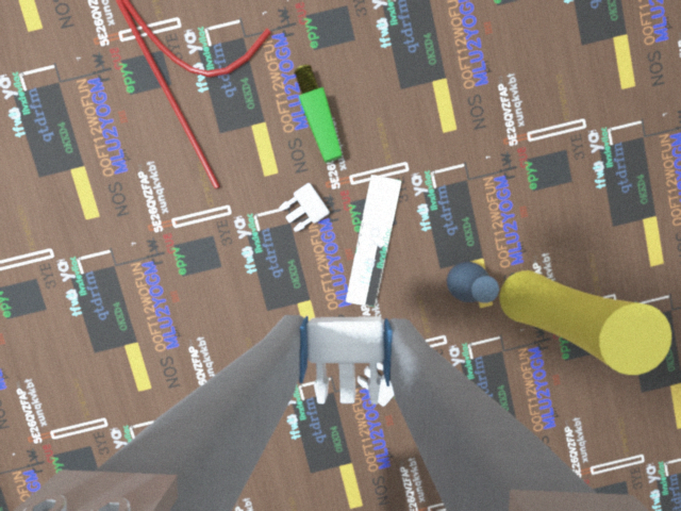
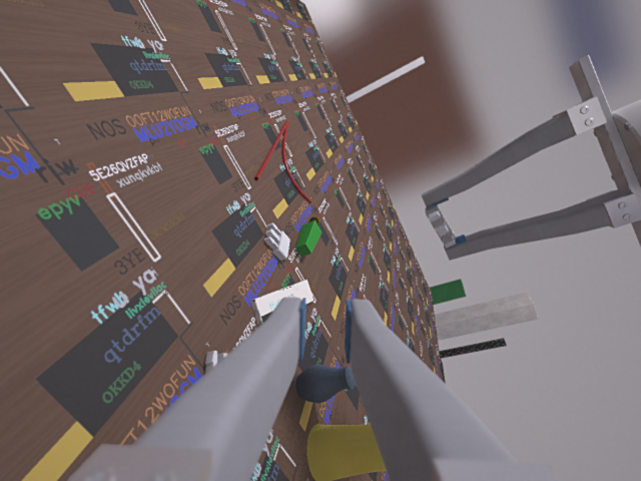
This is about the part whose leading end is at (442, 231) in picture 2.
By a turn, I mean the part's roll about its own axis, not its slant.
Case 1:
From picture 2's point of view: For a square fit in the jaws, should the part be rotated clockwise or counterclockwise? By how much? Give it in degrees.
6.4 degrees clockwise
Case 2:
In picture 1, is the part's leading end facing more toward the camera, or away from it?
Away
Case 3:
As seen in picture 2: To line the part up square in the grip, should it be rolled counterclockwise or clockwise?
Clockwise
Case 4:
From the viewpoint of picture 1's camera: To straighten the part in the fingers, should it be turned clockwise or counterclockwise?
Counterclockwise
